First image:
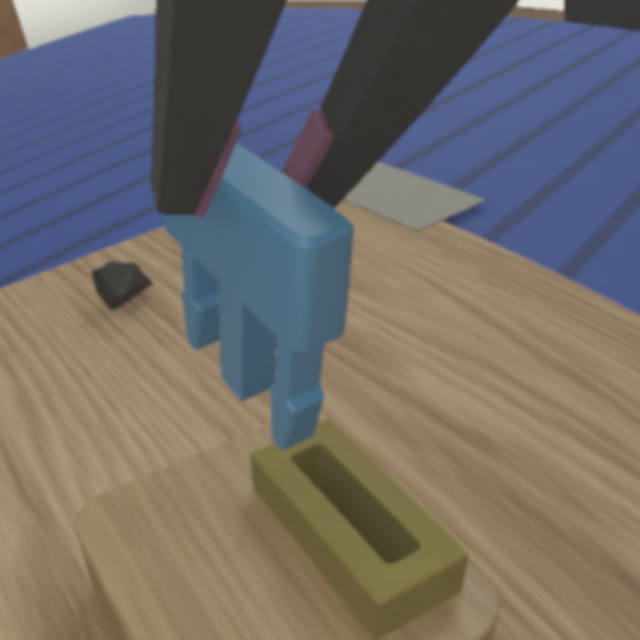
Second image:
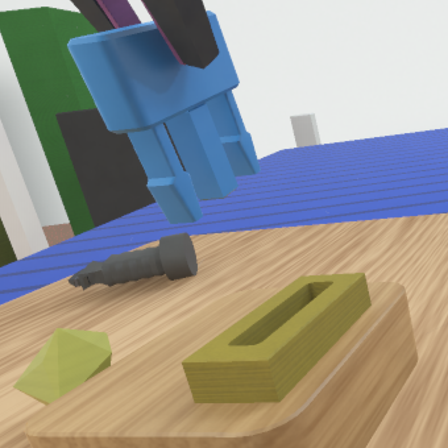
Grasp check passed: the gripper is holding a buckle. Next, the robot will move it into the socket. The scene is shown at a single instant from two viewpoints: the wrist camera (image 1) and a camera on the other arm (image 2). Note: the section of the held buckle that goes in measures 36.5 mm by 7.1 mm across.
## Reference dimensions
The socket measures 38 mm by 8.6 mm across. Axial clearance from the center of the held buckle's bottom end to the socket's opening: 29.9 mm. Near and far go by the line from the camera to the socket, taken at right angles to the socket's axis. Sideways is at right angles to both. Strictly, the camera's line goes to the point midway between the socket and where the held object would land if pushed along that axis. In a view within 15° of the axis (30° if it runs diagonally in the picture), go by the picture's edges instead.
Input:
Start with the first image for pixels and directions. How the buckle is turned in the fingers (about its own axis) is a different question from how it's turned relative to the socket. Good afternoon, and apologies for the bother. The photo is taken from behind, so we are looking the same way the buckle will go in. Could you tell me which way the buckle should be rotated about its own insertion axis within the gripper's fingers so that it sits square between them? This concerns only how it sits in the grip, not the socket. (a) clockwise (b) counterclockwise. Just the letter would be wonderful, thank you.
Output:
a
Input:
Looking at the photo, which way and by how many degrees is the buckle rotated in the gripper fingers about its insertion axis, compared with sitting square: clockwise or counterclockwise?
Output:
counterclockwise, 15°
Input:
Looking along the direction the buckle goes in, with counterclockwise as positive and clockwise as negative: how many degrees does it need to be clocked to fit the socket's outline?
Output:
-3°
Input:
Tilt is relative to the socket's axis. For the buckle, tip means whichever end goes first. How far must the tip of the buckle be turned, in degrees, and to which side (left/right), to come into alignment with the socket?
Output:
7 degrees, right
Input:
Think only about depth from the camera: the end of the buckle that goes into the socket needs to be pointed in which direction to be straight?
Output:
Toward the camera
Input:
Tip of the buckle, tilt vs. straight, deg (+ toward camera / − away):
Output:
-9°
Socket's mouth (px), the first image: (352,498)
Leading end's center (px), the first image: (247,384)
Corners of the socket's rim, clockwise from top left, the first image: (287,456), (320,441), (424,547), (388,566)
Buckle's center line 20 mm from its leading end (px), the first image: (248,294)
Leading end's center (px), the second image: (219,194)
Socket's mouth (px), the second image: (286,309)
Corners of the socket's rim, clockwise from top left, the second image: (224,346), (308,282), (335,281), (258,345)
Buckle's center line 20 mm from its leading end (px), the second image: (189,120)
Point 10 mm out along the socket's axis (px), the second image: (277,273)
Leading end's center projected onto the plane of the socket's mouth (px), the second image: (248,298)
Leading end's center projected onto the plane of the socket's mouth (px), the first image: (259,507)
